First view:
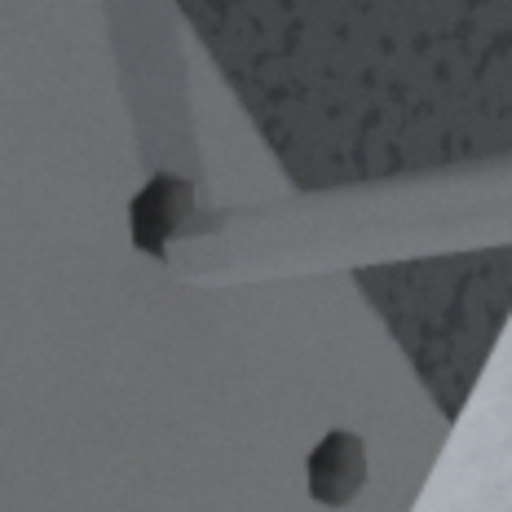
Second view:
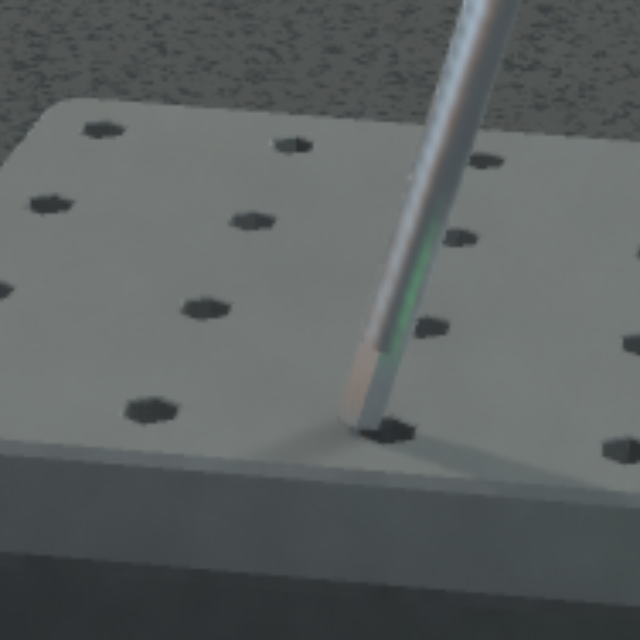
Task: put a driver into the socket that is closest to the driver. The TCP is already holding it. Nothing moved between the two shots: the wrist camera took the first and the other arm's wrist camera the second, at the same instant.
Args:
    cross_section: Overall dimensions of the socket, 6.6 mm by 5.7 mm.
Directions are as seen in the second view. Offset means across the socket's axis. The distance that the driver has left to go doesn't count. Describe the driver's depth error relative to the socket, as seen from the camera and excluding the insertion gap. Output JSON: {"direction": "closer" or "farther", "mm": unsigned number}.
{"direction": "farther", "mm": 1}
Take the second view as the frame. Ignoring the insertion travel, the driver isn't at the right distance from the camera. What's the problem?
It's too far from the camera.
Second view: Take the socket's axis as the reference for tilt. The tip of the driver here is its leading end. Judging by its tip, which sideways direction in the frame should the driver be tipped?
Right
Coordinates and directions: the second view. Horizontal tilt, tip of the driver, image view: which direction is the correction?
Right
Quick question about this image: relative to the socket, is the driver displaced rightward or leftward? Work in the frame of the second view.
It's displaced leftward.
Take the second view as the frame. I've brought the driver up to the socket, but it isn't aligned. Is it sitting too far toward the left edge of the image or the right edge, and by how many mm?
The left edge, 3 mm
